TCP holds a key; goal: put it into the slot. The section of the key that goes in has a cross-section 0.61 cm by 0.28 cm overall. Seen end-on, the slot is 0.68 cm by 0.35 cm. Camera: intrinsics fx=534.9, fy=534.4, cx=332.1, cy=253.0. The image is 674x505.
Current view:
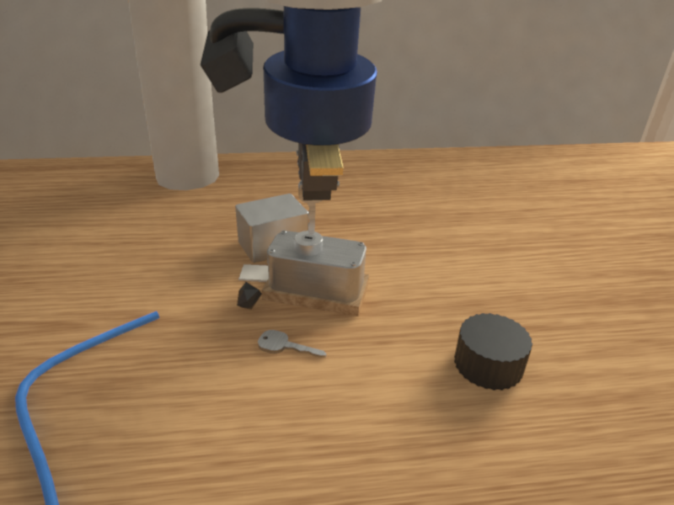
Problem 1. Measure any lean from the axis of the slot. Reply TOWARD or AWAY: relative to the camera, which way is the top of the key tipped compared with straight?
TOWARD
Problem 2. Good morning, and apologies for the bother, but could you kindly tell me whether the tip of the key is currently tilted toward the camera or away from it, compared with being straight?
Away
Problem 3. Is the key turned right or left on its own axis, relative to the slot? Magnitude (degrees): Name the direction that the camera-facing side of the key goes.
Can't tell exactly from this view: probably between 7 deg right and 67 deg right. I'd look again from closer, or from another side.
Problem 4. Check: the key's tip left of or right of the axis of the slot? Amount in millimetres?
1.9 mm right
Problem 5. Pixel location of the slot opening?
x=308, y=237
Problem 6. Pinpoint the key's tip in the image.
x=310, y=234
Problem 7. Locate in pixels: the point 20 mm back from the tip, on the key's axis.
x=311, y=215
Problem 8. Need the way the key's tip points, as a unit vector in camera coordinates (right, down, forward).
[-0.05, 0.77, 0.64]
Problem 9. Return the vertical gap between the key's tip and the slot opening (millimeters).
1.9
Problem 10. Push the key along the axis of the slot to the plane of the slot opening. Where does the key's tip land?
x=310, y=236
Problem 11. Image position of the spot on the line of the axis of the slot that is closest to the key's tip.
x=308, y=235
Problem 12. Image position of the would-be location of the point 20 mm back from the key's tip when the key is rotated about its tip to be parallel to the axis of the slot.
x=310, y=213
